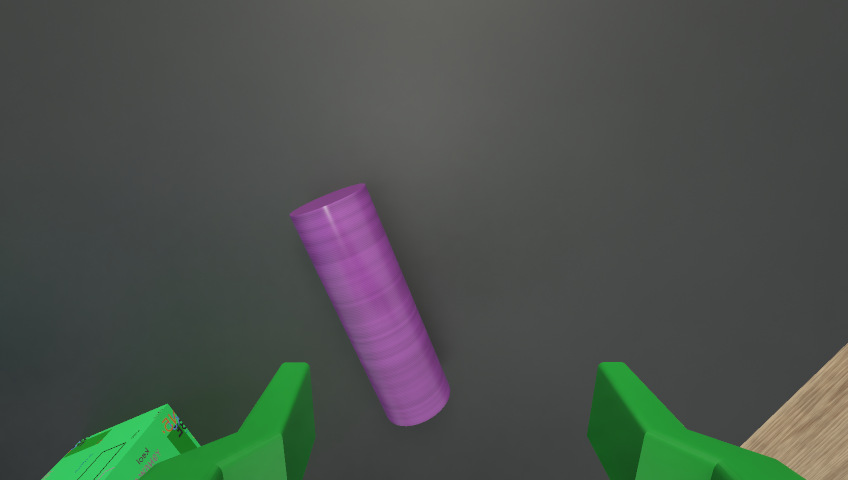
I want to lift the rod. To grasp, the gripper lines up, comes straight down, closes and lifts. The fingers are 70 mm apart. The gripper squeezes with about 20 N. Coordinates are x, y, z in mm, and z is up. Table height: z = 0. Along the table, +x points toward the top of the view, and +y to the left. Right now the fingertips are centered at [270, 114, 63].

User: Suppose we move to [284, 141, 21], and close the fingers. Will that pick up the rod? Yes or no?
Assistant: No
